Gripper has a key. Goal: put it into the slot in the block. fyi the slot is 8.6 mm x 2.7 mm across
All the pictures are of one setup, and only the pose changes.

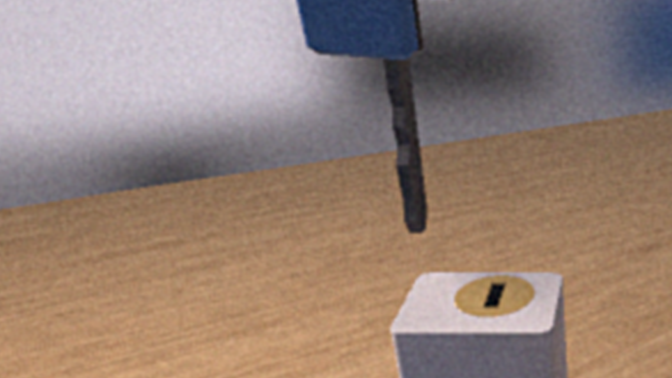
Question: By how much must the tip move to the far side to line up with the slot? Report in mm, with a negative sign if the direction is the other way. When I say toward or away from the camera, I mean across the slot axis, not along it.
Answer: -14.5

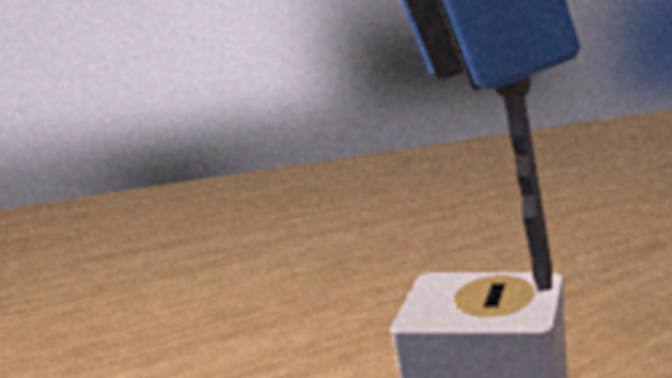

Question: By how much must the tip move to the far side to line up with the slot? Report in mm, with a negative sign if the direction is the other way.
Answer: 6.8

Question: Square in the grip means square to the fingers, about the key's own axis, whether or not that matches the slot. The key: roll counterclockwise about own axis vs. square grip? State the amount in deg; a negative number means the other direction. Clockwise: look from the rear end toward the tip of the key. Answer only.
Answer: -29

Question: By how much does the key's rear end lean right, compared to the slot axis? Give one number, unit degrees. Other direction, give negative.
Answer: -5
